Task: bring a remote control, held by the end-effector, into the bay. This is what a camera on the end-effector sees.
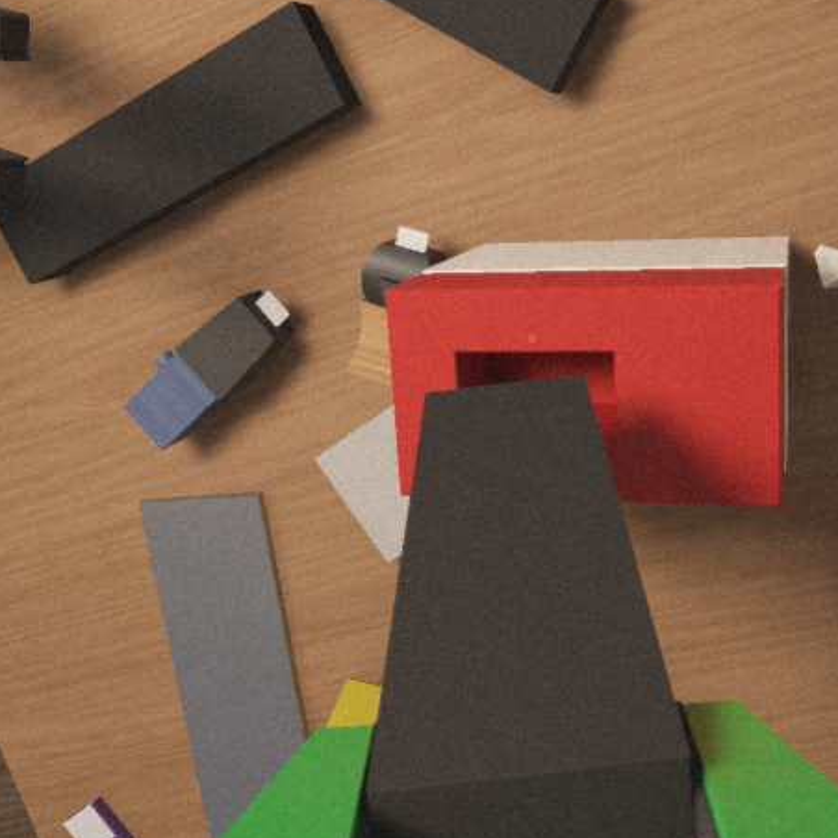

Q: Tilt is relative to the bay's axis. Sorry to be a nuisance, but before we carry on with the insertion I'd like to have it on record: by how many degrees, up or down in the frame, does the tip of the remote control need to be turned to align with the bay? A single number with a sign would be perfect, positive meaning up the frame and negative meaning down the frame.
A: -5°
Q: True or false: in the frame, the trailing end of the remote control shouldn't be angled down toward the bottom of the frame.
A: True
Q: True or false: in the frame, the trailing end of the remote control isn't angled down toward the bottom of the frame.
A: False
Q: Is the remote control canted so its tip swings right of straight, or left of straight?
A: Left
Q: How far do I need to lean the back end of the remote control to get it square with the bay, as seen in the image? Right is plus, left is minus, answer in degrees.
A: -15°
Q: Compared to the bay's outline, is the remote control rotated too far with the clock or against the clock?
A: against
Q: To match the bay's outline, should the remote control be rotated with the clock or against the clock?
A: with
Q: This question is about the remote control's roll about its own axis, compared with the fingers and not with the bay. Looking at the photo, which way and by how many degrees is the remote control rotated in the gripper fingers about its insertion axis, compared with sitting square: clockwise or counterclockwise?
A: counterclockwise, 3°
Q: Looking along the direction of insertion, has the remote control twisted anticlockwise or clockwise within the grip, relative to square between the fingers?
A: anticlockwise
